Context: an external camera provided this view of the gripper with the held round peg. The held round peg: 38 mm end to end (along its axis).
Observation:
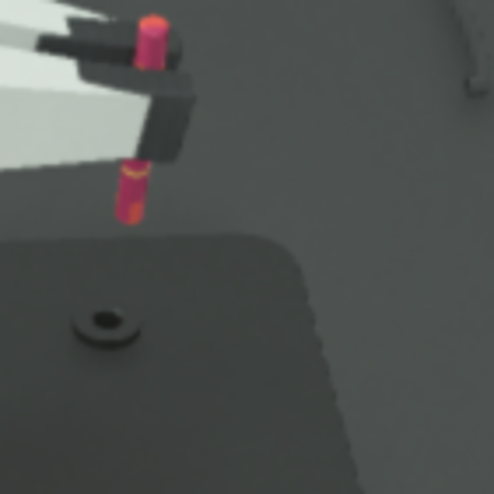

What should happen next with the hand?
Tilt the held round peg's tail end 2° left and 7° to the far side, pivoting on its tip. Shift the held round peg 2.0 mm left and 0.5 mm to the near side. Then slide it straight in.
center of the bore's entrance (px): [107, 318]
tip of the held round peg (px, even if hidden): [129, 216]
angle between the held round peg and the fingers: 81°
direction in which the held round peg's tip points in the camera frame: [-0.12, 0.69, 0.71]
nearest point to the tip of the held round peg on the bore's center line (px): [115, 217]
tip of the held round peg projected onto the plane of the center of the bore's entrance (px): [120, 317]
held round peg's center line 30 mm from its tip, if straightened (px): [143, 47]
